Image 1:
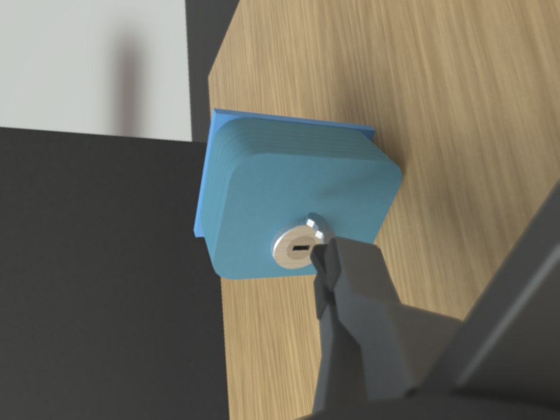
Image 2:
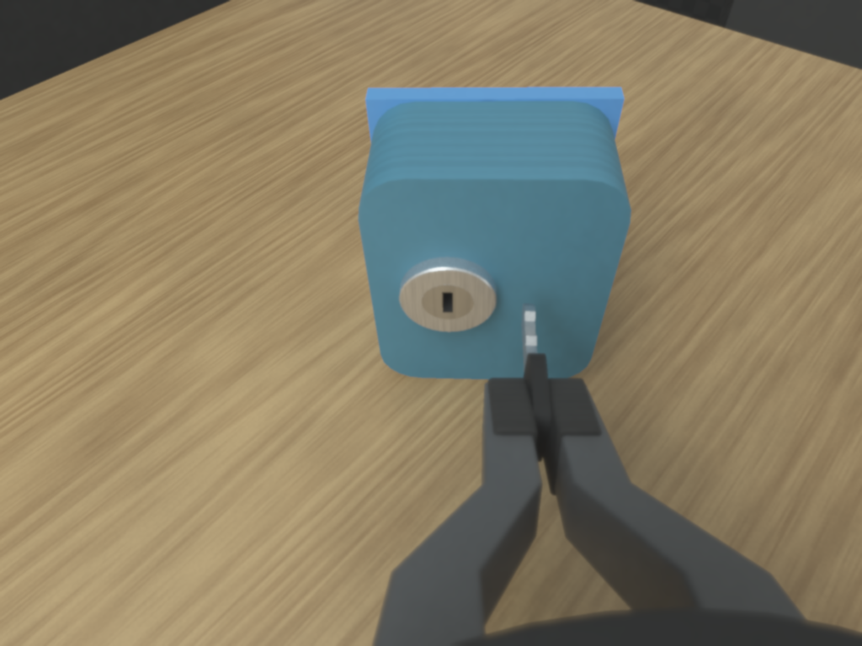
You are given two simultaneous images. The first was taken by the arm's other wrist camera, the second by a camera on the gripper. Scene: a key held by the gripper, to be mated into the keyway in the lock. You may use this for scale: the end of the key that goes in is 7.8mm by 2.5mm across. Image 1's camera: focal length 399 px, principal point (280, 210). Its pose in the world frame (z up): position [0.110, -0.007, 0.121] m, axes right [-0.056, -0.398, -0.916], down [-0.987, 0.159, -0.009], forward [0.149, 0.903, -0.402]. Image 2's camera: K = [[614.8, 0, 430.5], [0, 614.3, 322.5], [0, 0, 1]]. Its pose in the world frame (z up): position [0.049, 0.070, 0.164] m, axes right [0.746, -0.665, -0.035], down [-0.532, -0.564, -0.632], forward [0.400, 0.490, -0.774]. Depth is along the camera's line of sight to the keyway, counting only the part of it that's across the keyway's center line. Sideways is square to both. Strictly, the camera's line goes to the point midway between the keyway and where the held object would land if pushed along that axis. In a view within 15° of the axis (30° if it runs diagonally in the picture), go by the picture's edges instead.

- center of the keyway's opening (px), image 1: (301, 247)
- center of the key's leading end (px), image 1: (311, 214)
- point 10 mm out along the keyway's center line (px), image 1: (309, 263)
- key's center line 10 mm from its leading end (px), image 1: (320, 230)
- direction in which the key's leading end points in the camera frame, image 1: [-0.31, -0.58, 0.75]
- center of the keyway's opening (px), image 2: (447, 302)
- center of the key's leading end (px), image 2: (527, 306)
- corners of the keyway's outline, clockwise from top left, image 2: (442, 292), (452, 292), (453, 312), (442, 312)
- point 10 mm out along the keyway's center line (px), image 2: (446, 332)
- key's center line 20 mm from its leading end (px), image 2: (531, 370)
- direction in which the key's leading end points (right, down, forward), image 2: [0.05, -0.76, 0.64]
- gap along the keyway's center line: 3.6 mm
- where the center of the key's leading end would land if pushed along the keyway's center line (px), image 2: (527, 295)
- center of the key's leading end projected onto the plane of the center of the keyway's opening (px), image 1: (307, 209)
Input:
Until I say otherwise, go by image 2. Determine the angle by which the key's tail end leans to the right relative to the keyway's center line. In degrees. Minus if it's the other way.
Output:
0
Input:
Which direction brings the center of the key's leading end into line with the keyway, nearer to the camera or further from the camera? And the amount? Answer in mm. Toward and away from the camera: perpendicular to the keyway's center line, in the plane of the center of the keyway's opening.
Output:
further, 2.3 mm
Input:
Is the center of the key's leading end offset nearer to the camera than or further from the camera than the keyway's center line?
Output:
nearer
